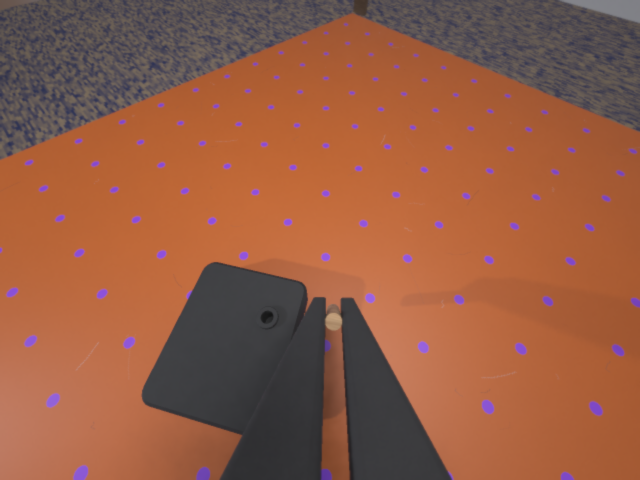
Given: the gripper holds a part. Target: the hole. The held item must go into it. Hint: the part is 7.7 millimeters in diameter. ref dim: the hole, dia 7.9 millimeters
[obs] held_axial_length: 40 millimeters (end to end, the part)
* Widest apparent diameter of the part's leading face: 13 px
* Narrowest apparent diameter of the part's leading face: 12 px
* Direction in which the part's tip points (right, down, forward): [0.05, 0.15, 0.99]
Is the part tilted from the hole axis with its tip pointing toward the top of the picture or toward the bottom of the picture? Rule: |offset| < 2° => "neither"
Up
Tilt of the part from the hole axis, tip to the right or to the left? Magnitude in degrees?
Right, 3°
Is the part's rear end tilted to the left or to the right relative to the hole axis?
Left
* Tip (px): [333, 310]
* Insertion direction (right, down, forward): [-0.01, 0.49, 0.87]
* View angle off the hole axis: 16°
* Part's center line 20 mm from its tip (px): [333, 315]
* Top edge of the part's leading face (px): [332, 303]
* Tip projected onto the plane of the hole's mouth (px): [332, 310]
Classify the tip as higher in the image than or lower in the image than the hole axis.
Higher
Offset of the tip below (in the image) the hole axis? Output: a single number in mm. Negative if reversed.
-3.9
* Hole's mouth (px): [267, 317]
